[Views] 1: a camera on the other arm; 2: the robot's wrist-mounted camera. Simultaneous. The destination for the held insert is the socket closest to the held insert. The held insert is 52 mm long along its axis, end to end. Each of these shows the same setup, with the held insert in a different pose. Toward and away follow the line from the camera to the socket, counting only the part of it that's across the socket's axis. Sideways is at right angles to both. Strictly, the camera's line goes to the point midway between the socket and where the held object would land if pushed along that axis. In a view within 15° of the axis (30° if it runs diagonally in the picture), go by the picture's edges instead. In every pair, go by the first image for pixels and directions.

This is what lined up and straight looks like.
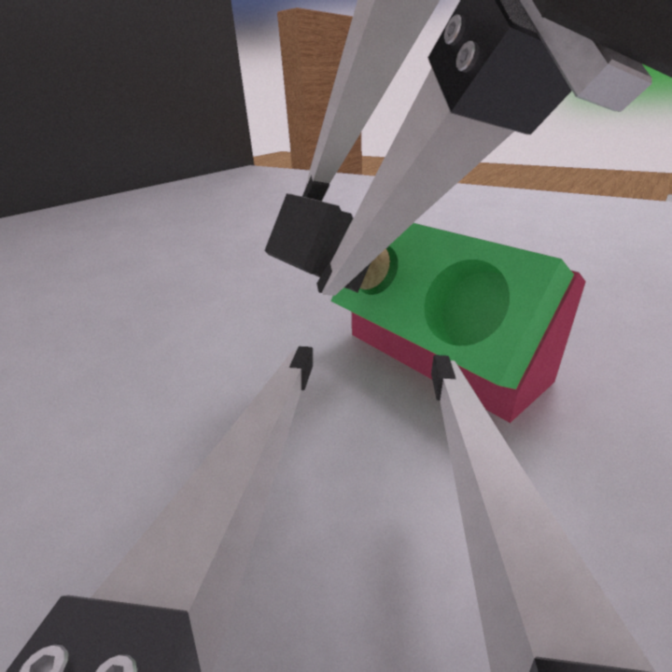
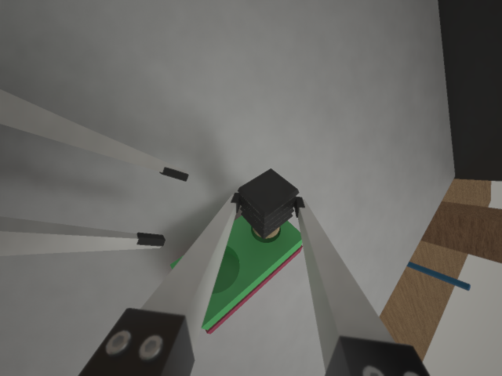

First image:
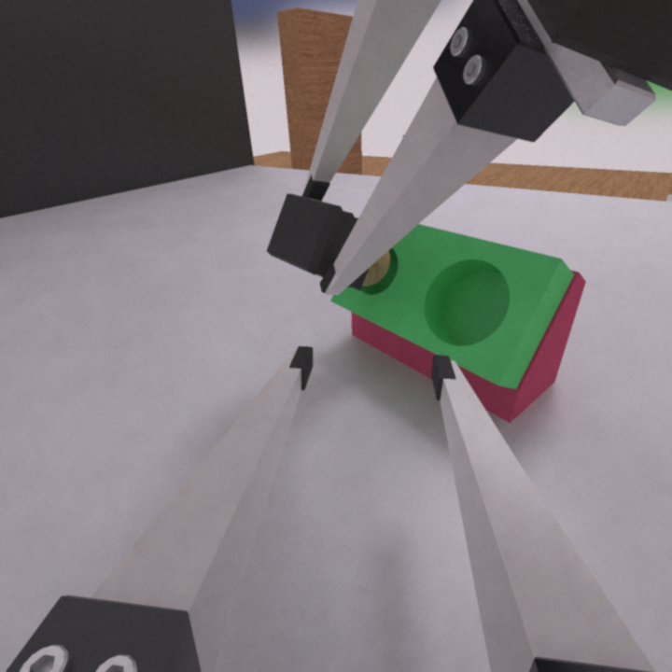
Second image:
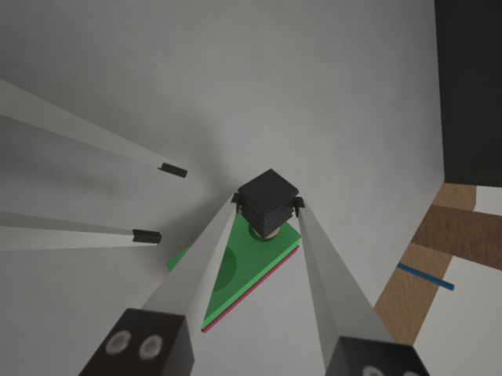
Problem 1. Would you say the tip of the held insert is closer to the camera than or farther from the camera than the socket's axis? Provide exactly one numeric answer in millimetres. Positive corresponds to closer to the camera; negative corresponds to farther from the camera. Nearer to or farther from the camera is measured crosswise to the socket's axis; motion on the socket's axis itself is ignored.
-1.7

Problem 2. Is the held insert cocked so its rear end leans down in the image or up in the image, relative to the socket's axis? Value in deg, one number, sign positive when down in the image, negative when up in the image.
+2

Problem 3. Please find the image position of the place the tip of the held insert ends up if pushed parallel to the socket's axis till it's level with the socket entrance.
x=374, y=265

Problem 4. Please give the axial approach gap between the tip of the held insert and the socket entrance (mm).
3.3 mm

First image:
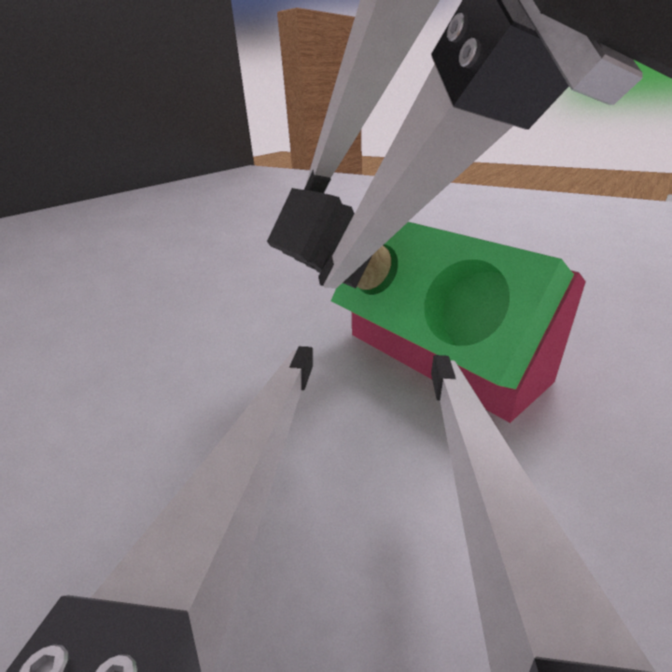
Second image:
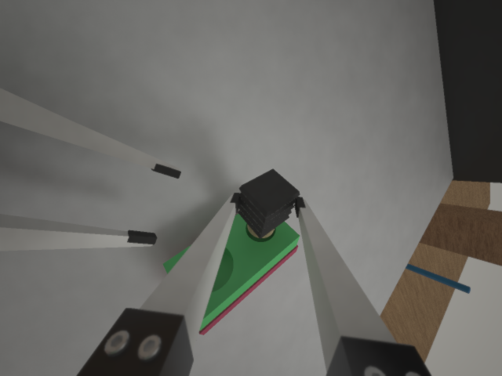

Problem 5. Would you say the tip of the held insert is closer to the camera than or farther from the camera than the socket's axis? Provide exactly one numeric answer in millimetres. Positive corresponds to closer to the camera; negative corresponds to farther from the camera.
-0.2

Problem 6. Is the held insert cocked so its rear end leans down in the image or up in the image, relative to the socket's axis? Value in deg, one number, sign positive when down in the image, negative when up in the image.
-4

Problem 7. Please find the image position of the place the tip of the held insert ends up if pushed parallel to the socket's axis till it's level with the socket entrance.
x=375, y=269

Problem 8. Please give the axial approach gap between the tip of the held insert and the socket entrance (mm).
2.5 mm

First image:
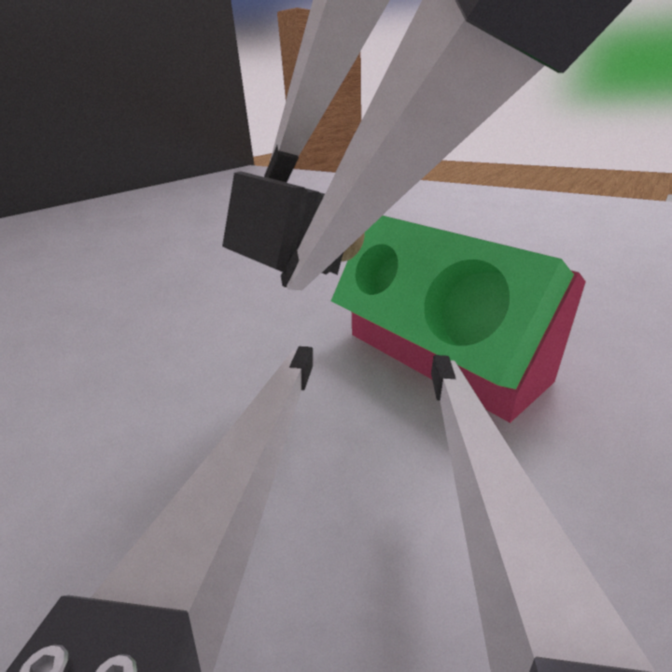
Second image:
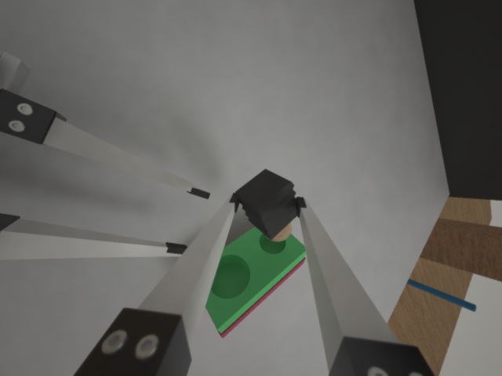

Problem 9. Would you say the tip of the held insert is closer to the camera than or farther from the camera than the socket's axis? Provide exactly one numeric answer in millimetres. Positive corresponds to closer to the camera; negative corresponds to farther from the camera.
+1.8

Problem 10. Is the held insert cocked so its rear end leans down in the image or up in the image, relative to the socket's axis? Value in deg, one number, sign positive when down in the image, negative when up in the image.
+11

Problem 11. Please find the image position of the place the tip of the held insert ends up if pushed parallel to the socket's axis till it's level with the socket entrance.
x=384, y=257

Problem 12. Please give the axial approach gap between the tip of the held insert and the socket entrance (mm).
32.6 mm
